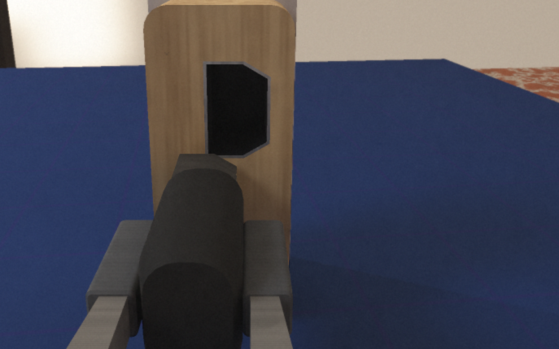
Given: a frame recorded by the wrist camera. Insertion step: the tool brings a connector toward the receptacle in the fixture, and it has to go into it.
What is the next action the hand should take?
Shift the connector 4.7 mm to the right and 24.0 mm toward the viewer. Then push it straight in.
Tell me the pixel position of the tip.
[209, 194]
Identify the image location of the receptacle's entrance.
[237, 110]
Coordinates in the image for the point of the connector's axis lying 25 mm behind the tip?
[201, 242]
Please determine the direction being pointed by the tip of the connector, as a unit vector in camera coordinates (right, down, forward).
[0.00, -0.29, 0.96]
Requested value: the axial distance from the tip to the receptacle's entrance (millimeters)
0.2
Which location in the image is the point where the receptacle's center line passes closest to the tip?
[237, 111]
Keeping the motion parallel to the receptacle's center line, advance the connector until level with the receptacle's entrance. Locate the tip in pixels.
[209, 194]
